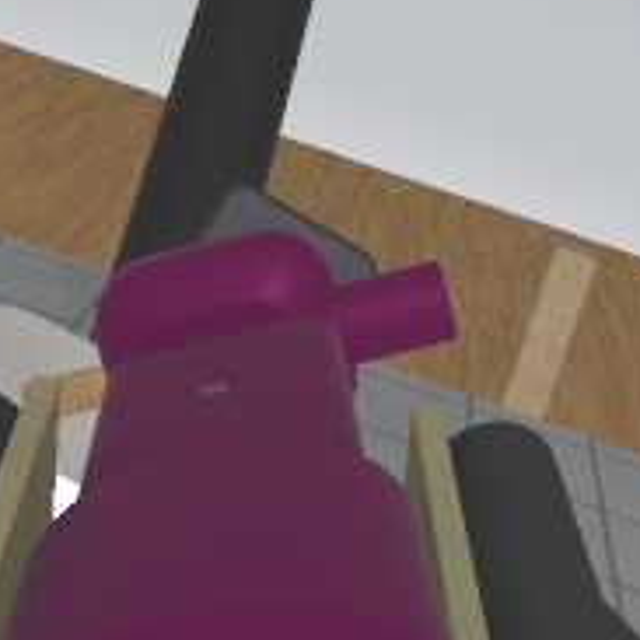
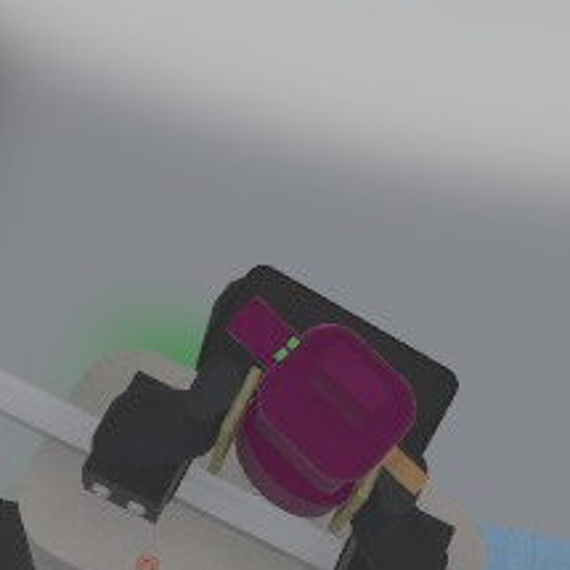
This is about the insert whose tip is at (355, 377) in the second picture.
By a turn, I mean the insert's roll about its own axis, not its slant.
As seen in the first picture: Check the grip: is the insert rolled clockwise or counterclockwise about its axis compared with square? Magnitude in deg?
counterclockwise, 18 degrees
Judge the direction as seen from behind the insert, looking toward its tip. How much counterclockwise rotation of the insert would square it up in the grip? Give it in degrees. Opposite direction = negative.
-18
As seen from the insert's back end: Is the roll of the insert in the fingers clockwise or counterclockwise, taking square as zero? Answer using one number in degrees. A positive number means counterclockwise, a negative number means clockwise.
18
